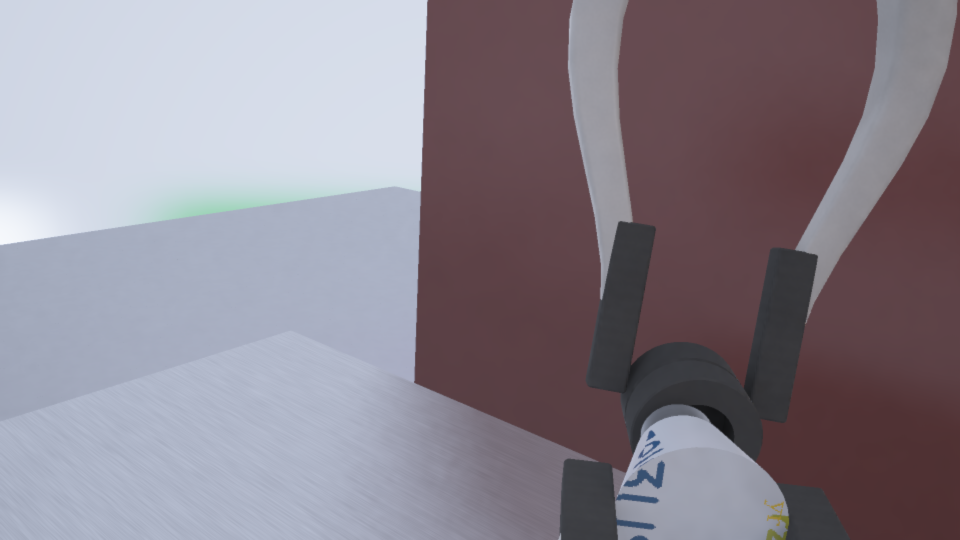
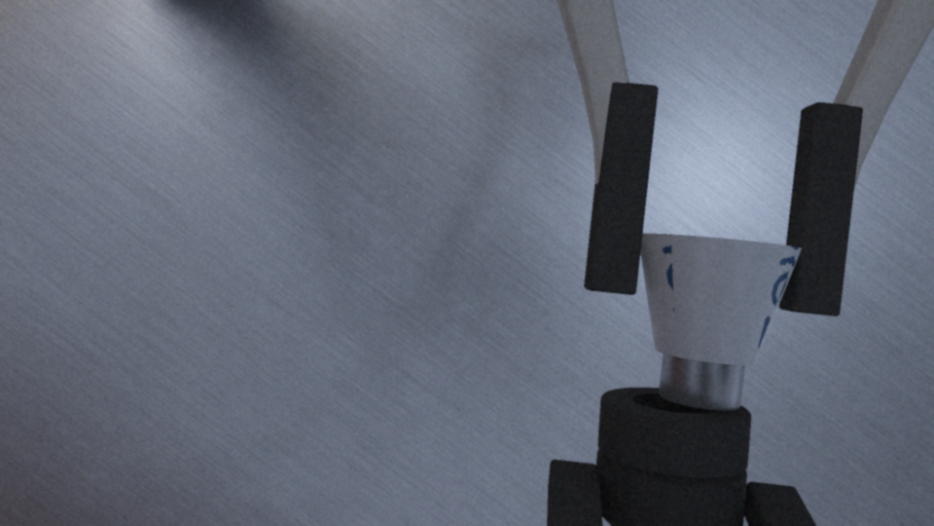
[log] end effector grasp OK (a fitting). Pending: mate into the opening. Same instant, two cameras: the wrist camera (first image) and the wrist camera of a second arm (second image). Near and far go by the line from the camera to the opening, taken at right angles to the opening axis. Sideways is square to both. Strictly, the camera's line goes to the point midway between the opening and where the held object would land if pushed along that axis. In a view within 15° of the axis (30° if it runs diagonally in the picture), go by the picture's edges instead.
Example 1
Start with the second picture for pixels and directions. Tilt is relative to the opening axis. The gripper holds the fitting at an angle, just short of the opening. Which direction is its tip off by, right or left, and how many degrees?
Left, 2 degrees

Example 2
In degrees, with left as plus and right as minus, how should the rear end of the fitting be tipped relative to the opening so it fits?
+2°

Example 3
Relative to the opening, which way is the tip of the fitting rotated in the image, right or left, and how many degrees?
Left, 2 degrees

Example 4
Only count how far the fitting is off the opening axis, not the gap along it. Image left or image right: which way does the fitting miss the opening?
Image right

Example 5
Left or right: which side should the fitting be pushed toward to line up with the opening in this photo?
left

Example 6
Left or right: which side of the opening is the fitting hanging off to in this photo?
right

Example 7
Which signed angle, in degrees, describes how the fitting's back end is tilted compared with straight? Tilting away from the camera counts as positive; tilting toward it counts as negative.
+2°

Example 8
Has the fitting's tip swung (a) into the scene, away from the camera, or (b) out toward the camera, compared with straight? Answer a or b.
b

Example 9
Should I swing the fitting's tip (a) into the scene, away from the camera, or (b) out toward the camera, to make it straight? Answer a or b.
a
